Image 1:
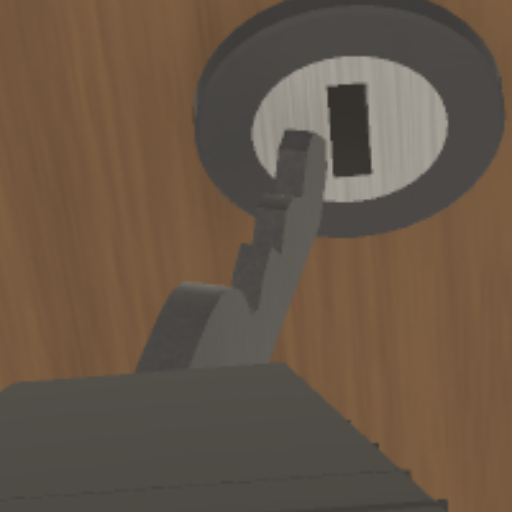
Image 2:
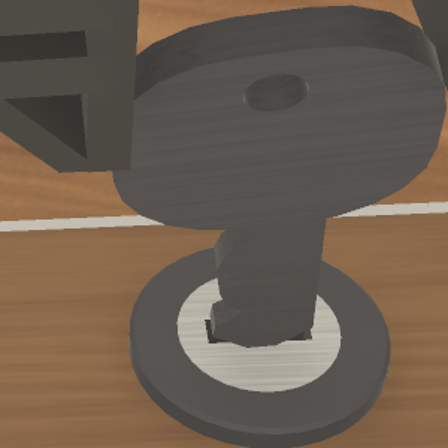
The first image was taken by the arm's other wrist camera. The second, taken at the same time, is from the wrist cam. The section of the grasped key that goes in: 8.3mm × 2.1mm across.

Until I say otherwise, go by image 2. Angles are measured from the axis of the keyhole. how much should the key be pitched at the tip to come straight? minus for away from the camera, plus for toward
+17°
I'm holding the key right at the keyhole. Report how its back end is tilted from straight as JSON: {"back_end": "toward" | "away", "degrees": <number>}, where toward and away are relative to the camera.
{"back_end": "toward", "degrees": 17}
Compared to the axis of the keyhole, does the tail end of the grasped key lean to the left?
yes
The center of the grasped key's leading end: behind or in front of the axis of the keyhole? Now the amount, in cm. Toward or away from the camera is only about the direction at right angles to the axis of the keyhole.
0.3 cm in front
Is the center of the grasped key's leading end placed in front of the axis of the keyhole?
yes
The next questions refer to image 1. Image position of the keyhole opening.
(349, 130)
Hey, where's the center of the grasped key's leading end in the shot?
(312, 152)
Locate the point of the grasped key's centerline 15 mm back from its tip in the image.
(261, 283)
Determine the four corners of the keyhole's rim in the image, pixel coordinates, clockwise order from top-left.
(326, 85), (366, 82), (372, 174), (333, 177)
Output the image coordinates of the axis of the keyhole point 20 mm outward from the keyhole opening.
(368, 329)
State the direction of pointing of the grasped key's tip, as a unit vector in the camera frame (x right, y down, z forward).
[0.27, -0.64, 0.72]
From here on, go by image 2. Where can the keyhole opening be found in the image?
(258, 329)
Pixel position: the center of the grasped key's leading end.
(260, 335)
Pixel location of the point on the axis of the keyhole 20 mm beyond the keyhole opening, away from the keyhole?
(279, 165)
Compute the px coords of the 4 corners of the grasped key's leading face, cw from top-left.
(243, 326), (273, 323), (276, 345), (247, 347)
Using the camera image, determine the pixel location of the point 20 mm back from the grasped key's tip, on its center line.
(265, 224)
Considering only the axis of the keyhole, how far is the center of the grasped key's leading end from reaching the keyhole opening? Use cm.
0.2 cm
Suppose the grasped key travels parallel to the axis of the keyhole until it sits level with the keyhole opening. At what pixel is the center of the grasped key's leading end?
(257, 354)
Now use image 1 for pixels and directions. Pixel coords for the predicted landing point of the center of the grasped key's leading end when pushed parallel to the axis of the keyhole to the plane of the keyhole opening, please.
(310, 129)
